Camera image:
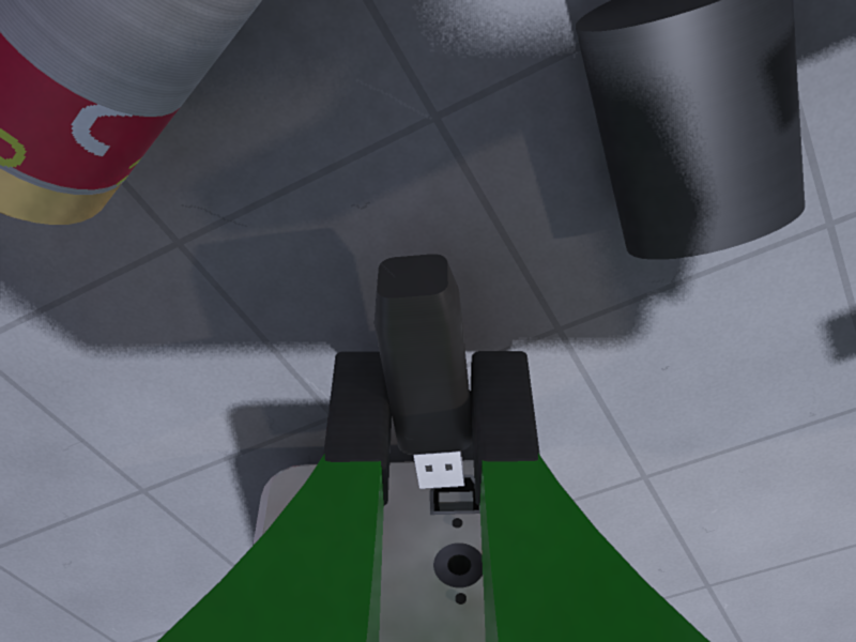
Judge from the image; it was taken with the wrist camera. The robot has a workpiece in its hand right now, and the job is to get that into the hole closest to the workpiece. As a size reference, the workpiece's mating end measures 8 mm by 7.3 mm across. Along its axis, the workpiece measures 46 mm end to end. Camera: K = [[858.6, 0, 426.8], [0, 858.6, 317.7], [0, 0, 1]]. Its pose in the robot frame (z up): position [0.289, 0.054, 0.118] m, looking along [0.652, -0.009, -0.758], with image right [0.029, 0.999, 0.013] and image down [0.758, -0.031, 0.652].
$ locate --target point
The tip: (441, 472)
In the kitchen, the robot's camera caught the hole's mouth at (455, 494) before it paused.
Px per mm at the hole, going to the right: 5.2
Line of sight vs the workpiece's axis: 39°
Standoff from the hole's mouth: 8 mm
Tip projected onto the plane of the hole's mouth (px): (442, 499)
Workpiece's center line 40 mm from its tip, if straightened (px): (437, 305)
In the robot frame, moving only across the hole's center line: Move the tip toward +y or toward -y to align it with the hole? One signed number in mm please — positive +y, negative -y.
3
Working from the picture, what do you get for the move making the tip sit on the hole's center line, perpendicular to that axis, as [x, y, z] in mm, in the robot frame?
[0.0, 2.6, -1.3]
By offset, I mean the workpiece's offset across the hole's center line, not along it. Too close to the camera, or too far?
Too close.
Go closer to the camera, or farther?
Farther.
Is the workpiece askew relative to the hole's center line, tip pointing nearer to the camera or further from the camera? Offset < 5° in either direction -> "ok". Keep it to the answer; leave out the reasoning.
ok
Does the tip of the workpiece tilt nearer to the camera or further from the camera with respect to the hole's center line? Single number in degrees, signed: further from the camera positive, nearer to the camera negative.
0
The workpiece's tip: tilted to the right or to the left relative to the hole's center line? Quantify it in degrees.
Right, 5°
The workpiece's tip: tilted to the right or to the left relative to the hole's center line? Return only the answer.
Right
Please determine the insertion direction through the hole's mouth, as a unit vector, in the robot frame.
[1.00, 0.00, 0.00]
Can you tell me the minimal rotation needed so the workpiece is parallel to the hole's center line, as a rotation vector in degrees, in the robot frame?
[0, 0, -5]
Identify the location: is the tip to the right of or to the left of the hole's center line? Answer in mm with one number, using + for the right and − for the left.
-3
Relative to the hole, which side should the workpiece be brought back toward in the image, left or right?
Right
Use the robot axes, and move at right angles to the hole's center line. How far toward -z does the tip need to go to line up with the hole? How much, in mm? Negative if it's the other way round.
1
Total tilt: 5°
